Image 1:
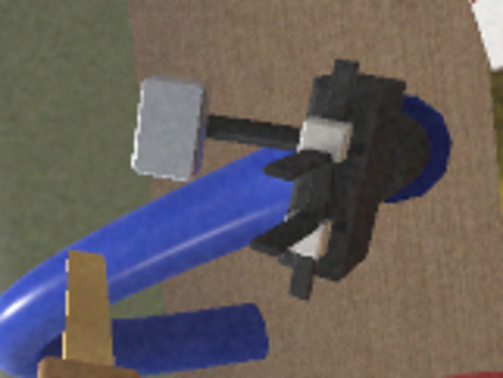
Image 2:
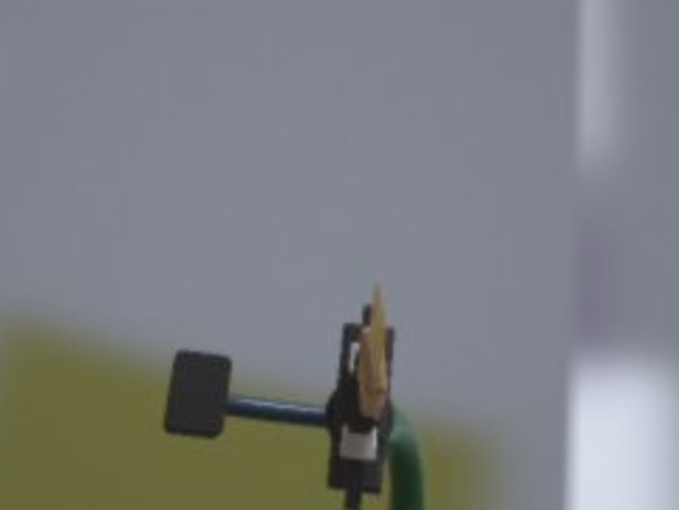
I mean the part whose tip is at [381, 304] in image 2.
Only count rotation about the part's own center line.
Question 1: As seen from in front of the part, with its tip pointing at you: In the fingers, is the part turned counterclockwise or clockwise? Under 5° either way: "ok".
Counterclockwise
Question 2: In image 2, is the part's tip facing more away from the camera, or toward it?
Toward
